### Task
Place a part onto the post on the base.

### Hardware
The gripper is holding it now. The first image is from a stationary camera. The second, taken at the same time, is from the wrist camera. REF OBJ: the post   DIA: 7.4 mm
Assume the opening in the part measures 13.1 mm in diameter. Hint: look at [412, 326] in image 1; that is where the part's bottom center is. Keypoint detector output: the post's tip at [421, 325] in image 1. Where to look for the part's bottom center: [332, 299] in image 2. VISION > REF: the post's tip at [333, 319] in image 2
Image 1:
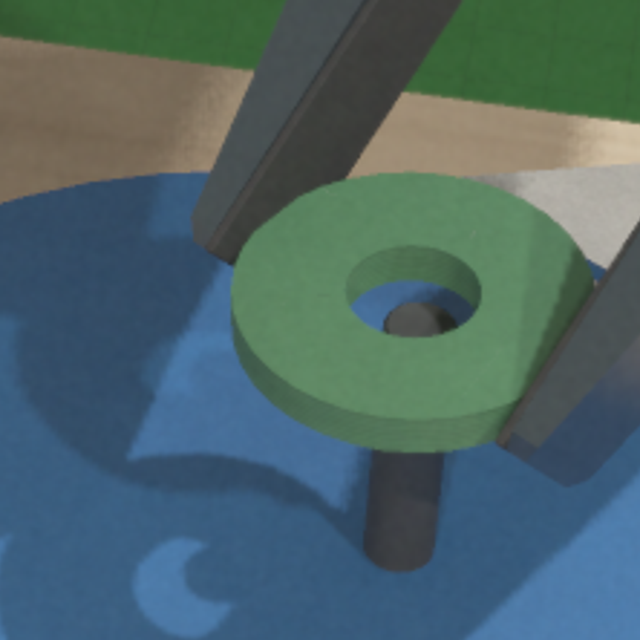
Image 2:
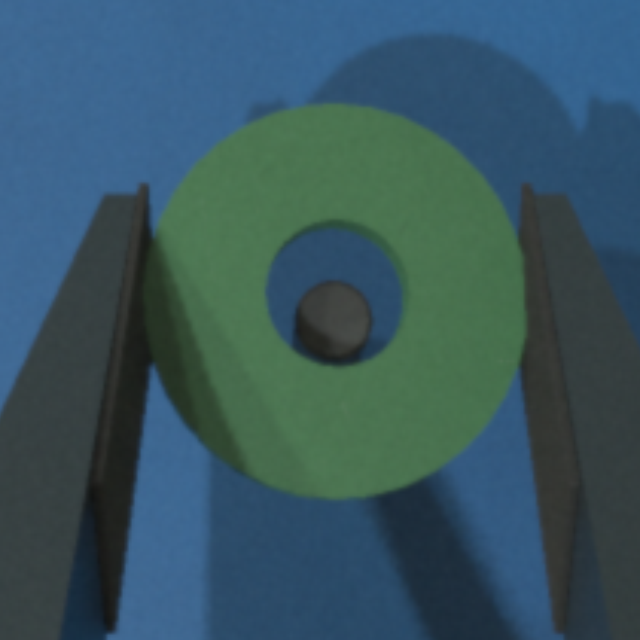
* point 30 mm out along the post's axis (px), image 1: [444, 95]
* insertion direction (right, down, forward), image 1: [-0.04, 0.75, 0.66]
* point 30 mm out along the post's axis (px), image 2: [347, 264]
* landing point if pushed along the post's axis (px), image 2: [332, 301]
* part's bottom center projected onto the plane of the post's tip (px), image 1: [411, 335]

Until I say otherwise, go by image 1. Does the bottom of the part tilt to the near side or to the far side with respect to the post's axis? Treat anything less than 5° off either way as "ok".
ok

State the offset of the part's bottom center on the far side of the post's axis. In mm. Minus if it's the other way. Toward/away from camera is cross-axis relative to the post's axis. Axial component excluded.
-1.4

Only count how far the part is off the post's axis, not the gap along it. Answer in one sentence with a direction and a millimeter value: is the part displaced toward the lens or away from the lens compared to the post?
It is displaced 1.4 mm toward the lens.

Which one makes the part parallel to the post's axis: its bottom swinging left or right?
left

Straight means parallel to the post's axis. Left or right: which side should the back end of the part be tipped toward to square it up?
Right
